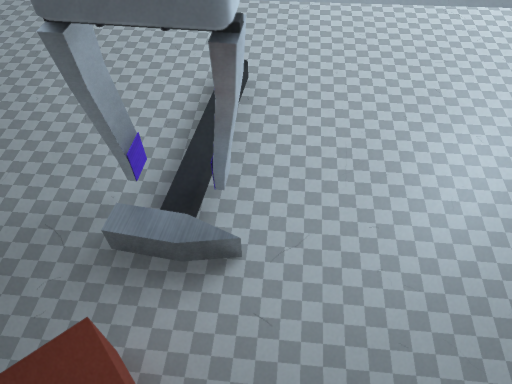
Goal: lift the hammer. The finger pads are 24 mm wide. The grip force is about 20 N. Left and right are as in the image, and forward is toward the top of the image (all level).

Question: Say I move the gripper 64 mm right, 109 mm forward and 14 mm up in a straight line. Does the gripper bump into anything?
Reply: No
